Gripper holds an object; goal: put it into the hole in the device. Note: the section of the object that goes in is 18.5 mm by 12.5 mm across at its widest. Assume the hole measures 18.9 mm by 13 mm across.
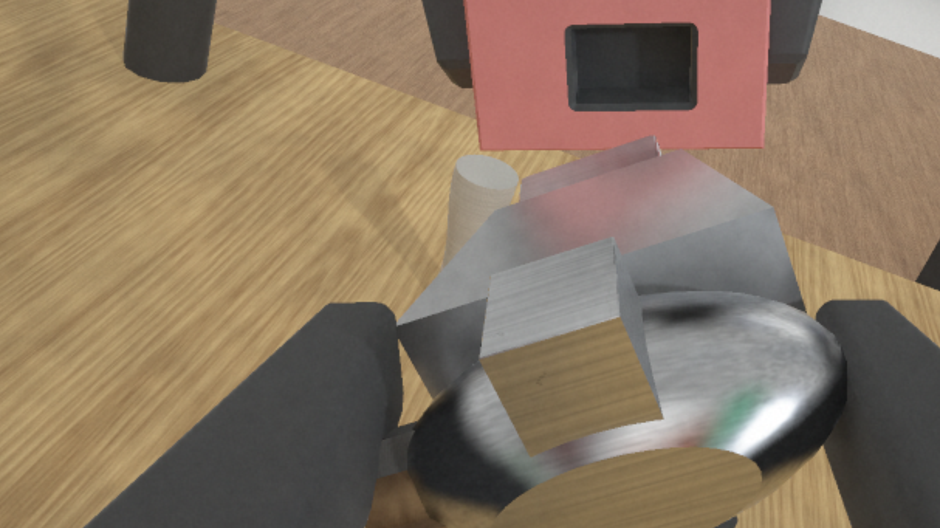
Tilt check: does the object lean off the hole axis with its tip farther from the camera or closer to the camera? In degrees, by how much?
Farther, 0.9°
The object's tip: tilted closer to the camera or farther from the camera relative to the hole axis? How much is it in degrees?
Farther, 0.9°
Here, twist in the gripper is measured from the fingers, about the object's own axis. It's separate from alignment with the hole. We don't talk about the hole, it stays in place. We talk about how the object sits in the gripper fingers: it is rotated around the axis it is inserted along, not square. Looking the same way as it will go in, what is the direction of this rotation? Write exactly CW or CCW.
CCW
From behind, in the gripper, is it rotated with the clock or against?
against
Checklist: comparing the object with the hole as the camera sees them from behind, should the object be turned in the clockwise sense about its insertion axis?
Yes
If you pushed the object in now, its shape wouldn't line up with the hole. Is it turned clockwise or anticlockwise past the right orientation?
It's turned anticlockwise past it.
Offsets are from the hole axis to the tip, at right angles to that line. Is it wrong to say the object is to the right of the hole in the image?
Yes
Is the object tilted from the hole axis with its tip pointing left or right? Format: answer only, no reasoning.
Left
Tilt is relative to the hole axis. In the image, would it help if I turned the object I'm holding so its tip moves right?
Yes
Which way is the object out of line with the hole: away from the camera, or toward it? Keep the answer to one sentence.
It is out of line away from the camera.
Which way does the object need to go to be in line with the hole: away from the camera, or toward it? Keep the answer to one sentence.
It needs to go toward the camera.
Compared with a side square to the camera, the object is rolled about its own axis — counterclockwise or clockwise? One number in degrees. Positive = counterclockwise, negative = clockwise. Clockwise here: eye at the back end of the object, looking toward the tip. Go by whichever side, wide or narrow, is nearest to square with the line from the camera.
16.3
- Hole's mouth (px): (631, 68)
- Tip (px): (602, 193)
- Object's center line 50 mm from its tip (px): (621, 481)
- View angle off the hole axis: 21.5°
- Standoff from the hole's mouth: 30.3 mm
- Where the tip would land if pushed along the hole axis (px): (613, 102)
